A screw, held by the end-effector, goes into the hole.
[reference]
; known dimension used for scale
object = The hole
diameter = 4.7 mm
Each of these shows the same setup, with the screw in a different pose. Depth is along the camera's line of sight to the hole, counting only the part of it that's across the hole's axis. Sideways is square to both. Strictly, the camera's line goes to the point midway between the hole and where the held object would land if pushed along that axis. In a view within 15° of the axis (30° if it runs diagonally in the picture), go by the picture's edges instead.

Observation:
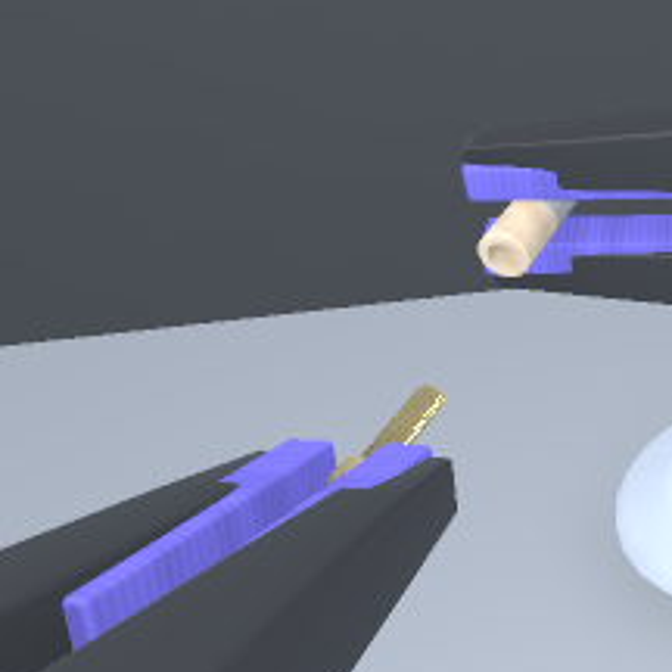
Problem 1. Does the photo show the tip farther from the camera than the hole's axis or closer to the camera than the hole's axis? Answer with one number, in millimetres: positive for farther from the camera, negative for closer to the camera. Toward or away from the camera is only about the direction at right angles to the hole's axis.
4.5
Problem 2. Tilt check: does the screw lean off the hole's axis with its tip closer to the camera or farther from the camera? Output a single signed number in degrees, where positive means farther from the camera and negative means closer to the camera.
-6
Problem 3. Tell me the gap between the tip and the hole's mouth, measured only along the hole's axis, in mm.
27.1

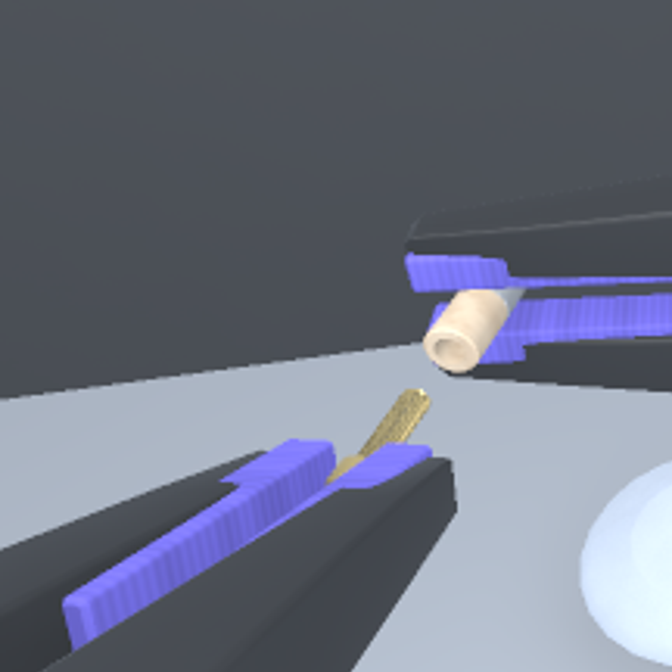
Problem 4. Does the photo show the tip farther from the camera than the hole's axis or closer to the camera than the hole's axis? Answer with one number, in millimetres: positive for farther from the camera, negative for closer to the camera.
0.0
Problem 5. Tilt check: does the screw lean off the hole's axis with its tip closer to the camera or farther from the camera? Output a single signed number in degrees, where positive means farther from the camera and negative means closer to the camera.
0
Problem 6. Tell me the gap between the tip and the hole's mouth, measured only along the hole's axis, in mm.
11.2

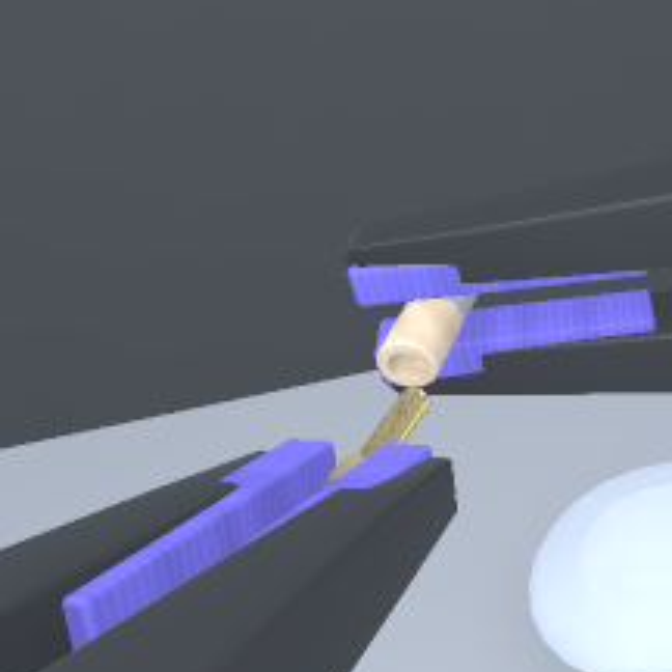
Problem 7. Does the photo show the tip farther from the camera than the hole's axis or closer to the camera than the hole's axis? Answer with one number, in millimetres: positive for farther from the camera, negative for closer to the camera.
2.2
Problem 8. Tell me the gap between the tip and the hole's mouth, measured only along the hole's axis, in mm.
2.7

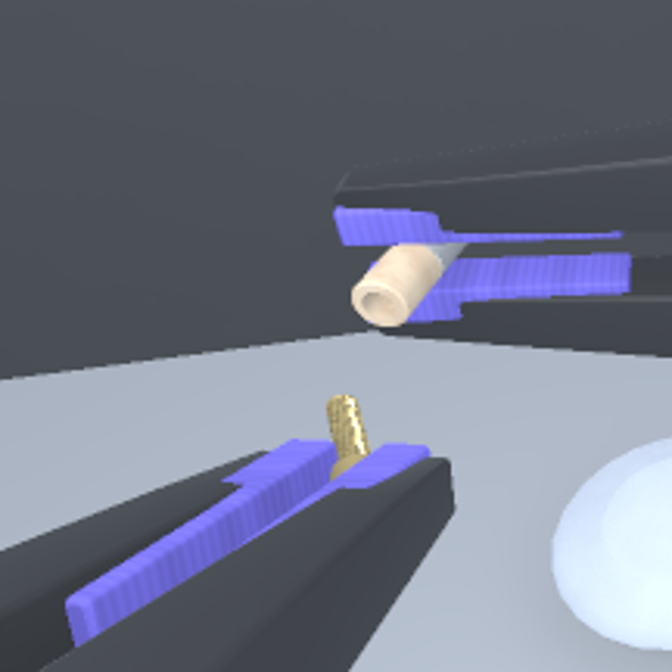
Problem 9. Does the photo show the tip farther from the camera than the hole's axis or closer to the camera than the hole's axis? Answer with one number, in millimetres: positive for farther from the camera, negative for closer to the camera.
4.5
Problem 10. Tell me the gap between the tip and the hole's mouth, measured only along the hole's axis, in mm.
15.1

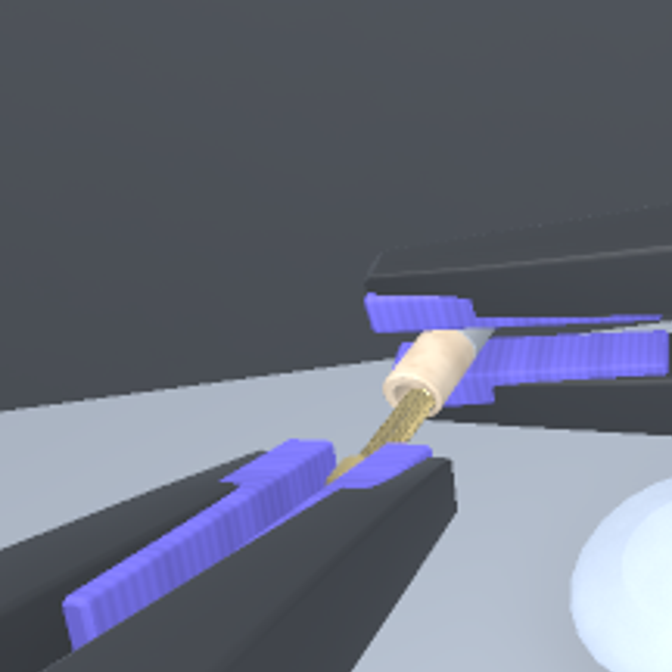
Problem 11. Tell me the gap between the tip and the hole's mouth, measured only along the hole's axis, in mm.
0.2

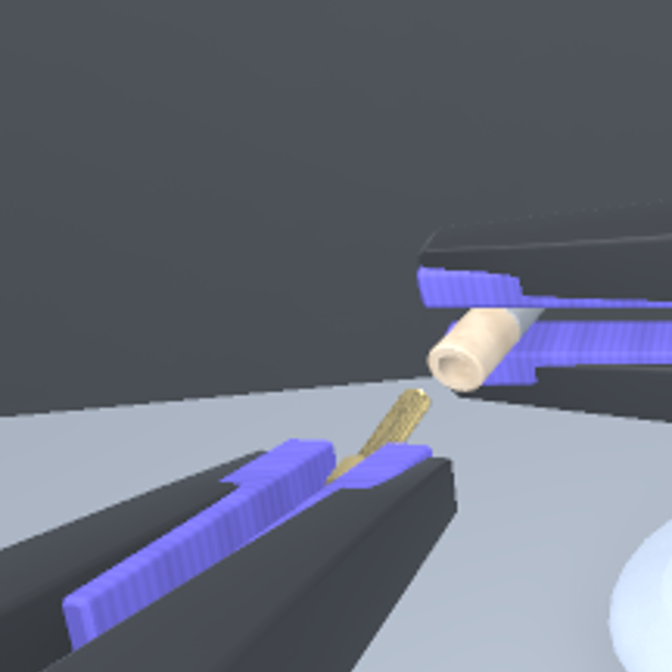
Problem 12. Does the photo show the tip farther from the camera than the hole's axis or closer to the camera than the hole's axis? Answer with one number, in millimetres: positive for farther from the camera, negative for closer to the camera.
3.8
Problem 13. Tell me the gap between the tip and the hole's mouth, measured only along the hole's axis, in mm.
4.8

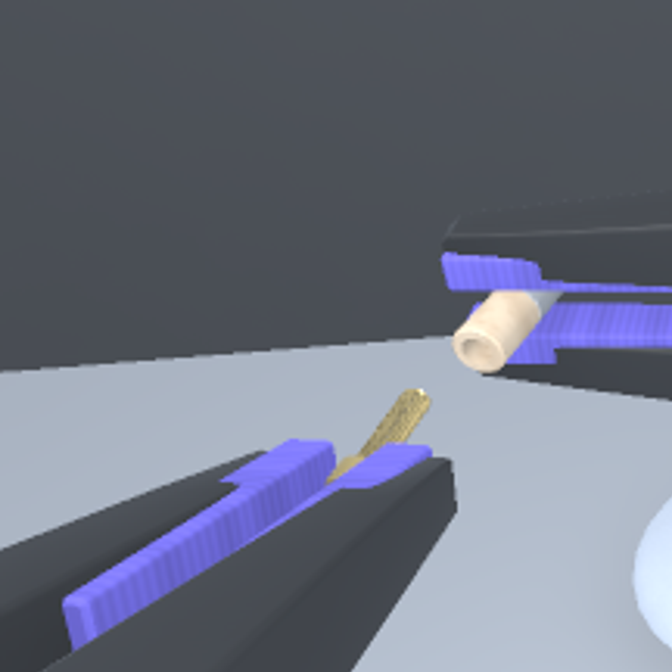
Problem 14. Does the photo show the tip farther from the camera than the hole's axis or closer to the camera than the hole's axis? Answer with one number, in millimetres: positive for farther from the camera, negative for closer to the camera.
2.0
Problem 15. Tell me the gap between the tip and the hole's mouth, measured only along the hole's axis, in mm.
11.6

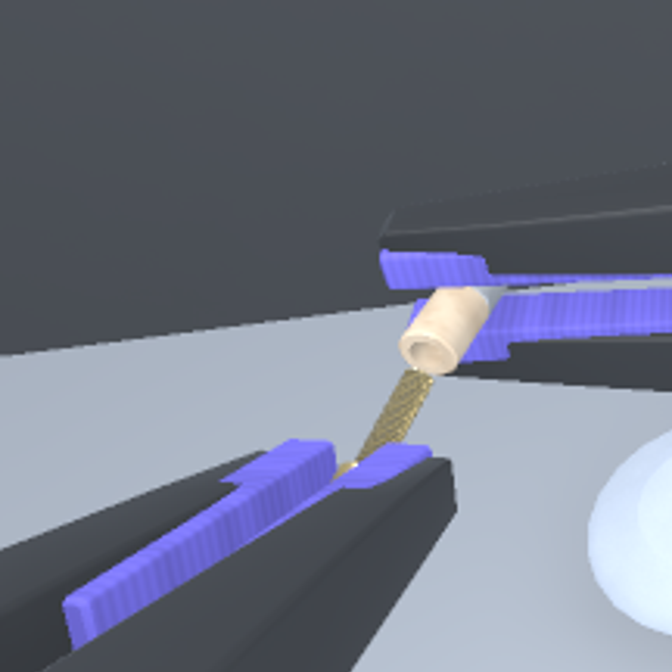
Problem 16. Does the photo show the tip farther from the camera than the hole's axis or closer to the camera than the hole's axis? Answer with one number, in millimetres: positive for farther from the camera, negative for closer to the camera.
-1.8
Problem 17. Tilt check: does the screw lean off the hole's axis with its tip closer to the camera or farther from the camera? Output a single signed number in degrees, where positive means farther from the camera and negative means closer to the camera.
-15
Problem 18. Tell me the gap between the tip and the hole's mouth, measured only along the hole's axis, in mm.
5.6
